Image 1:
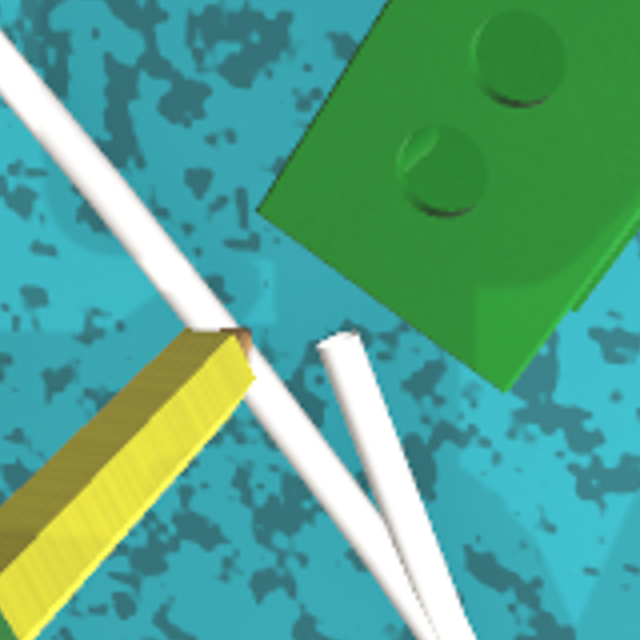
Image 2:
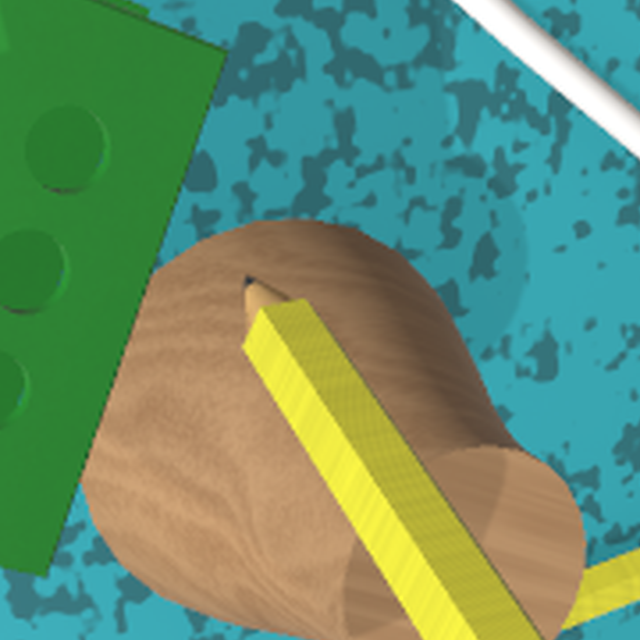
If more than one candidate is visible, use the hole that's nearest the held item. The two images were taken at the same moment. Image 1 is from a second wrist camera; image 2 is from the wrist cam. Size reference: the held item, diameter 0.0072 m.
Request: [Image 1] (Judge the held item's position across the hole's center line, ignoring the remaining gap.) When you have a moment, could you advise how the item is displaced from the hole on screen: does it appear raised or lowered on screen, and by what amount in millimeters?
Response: Raised, 0.9 mm
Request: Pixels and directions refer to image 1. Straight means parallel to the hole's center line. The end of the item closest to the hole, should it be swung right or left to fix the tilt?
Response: It should be swung right.
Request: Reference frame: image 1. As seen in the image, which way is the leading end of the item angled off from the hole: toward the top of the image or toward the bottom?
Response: bottom
